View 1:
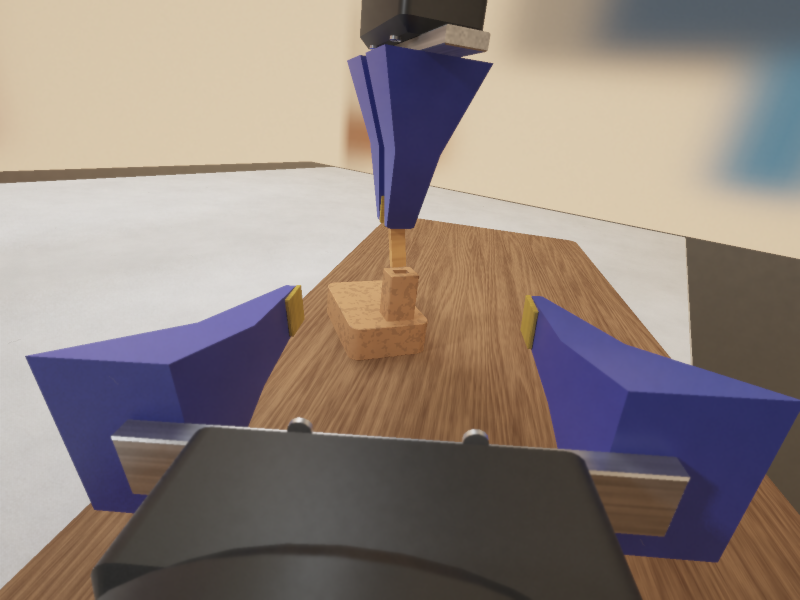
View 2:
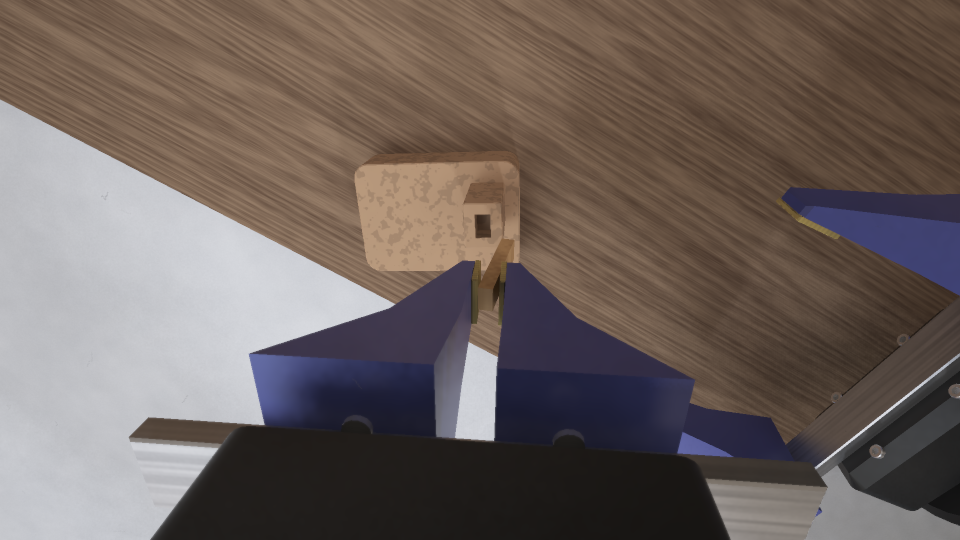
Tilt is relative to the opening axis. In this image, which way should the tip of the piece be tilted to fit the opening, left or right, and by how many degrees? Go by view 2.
Left, 9.2 degrees
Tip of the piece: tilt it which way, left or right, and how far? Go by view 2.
9.2° to the left
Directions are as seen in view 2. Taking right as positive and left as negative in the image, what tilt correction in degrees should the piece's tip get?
-9.2°
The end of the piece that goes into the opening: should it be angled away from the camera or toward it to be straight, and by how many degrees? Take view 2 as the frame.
Away from the camera, 6.4°
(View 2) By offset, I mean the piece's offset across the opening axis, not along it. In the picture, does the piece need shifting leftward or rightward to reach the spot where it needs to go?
It needs shifting leftward.
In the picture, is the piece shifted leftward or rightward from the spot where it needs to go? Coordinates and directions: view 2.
It's shifted rightward.
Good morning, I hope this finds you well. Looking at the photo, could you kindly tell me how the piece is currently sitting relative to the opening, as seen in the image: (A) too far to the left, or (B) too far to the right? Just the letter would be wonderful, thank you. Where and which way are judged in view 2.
B
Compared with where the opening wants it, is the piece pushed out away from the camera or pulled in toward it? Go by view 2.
Pushed out
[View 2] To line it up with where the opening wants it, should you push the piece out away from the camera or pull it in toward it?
Pull in
